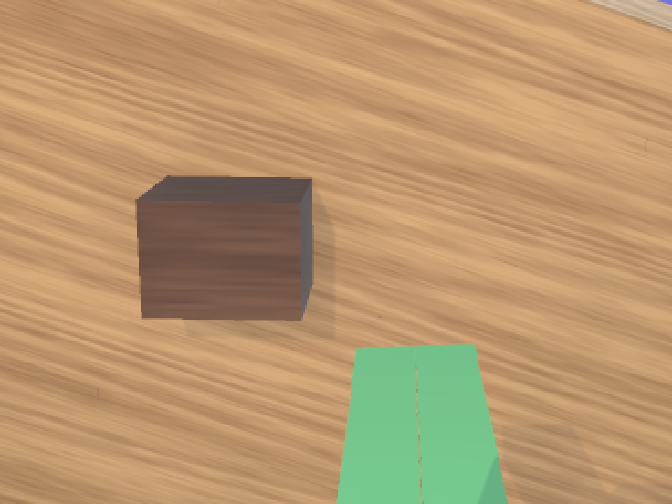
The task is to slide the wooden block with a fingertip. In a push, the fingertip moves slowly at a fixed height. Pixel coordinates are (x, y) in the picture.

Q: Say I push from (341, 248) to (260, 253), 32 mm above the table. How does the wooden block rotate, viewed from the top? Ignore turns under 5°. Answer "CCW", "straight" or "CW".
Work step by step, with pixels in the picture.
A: In the picture, it goes mostly left.
The center of mass is at (230, 244). Projected to the push's height, it's at (223, 256).
The push's line passes through the center of mass.
Pushing left, through the center of mass, slides it with almost no turn.
Answer: straight
